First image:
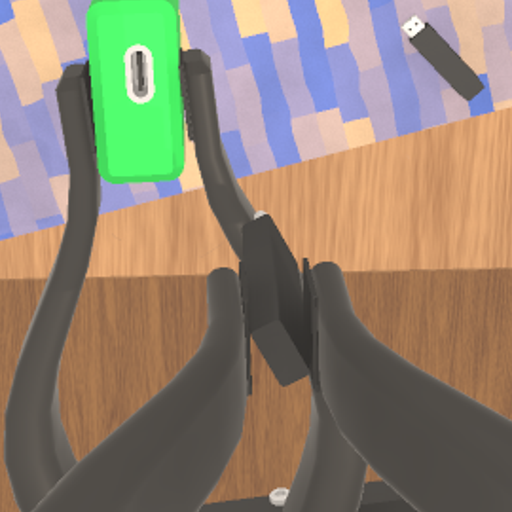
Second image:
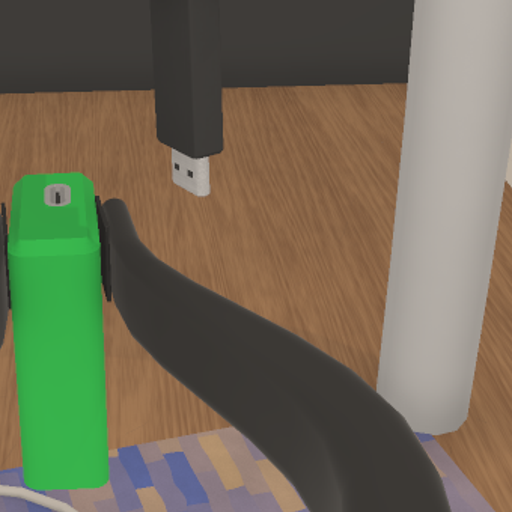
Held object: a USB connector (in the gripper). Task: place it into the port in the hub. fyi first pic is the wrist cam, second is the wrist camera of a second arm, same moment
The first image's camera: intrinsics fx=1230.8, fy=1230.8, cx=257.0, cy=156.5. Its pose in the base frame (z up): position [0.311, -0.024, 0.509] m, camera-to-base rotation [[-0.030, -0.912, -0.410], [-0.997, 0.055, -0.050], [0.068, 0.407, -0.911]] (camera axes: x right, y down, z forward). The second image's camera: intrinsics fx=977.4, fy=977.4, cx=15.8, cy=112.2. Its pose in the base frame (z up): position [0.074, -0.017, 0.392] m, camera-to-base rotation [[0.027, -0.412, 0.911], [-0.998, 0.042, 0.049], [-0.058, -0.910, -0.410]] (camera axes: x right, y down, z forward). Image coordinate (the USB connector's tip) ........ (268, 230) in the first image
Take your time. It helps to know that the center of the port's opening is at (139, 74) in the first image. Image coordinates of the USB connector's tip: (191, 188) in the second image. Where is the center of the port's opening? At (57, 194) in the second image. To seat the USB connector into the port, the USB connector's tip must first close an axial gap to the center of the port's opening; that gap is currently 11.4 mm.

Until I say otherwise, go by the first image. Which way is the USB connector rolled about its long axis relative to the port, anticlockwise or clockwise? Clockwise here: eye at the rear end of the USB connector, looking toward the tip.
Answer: anticlockwise
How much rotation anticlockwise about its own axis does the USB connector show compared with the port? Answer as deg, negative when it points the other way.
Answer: 26
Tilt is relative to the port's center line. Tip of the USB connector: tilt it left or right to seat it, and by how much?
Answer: Left by 2°
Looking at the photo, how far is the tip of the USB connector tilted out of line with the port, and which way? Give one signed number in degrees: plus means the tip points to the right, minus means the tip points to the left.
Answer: 2°
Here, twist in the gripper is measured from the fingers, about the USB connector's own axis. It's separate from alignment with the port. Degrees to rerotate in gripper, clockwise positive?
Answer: +26°
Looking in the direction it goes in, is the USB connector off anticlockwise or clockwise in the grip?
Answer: anticlockwise
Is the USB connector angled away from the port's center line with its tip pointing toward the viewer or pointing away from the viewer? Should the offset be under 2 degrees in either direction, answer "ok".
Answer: ok
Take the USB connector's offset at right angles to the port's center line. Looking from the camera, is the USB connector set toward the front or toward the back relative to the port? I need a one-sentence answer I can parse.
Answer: It is set toward the back.
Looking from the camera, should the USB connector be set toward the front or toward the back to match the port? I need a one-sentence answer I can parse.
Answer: It should be set toward the front.
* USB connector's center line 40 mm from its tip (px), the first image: (278, 330)
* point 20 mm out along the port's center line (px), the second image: (52, 93)
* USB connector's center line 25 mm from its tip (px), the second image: (184, 33)
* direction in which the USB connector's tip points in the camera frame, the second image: [0.09, 0.95, 0.31]
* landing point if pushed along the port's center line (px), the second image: (191, 253)
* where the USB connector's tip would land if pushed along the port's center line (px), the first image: (264, 207)
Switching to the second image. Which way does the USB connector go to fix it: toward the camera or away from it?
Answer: Away from the camera, 25 mm.
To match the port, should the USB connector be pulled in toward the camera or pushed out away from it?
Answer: Pushed out
